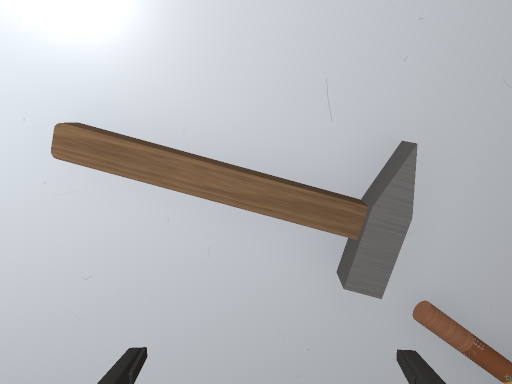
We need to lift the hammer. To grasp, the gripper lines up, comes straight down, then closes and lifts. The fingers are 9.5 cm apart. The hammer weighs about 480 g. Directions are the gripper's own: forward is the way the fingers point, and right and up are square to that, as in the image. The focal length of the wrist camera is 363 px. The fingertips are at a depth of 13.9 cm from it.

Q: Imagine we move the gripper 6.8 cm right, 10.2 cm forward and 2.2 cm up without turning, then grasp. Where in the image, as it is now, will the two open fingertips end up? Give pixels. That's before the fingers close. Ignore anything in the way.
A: (301, 221) and (452, 221)

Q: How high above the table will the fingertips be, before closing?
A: 2.2 cm

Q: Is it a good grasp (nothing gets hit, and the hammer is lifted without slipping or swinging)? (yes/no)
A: yes
